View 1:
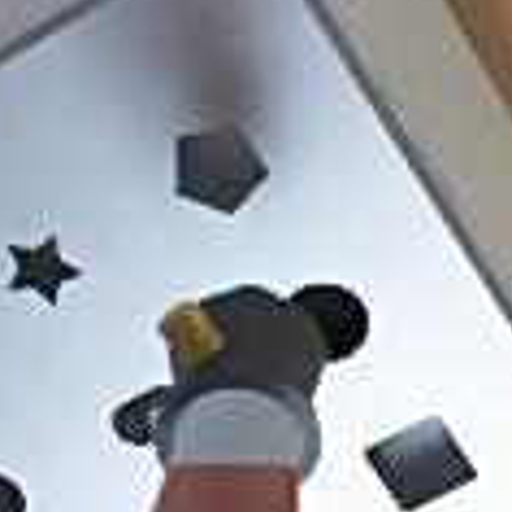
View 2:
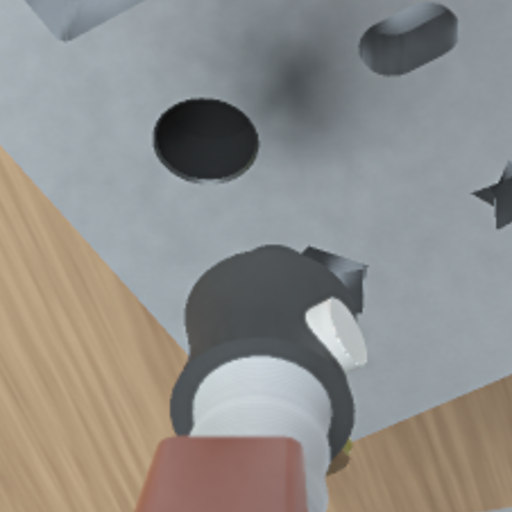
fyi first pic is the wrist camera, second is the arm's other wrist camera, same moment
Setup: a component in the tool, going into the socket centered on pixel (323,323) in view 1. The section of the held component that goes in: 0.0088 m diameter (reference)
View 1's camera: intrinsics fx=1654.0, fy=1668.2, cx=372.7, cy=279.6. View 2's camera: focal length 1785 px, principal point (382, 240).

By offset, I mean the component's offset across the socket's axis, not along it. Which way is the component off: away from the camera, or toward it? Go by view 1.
toward
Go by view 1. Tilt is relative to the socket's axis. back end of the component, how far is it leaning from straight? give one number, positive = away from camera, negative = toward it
+6°
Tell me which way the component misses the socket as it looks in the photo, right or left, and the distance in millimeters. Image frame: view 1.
Left, 8.0 millimeters
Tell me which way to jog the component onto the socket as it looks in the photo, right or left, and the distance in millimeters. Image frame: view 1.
Right, 8.0 millimeters
